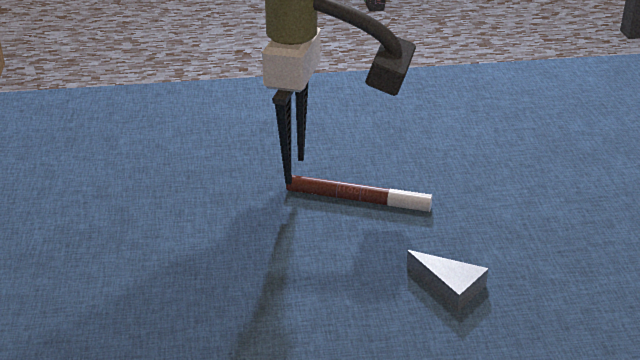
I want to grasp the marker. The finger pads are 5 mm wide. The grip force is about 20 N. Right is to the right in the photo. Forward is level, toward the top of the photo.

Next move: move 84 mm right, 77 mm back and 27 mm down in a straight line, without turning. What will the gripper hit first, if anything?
The marker
